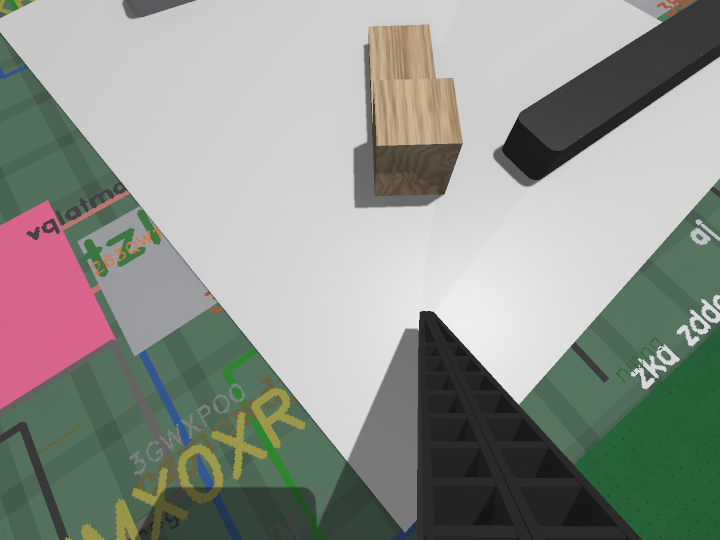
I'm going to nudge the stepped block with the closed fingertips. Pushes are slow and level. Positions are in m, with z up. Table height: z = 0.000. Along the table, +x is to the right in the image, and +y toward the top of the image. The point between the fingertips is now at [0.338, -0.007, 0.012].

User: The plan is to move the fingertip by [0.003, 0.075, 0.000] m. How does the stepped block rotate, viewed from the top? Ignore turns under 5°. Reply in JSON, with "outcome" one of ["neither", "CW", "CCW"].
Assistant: {"outcome": "neither"}

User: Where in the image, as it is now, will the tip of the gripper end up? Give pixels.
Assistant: [422, 165]
